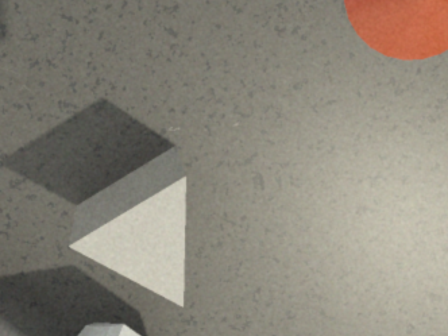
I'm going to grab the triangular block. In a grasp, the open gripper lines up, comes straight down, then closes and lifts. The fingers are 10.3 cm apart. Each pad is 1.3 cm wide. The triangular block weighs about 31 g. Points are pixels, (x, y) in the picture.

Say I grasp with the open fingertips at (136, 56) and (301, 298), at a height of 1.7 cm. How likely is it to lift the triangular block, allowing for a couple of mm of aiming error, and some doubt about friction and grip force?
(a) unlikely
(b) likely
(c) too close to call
c
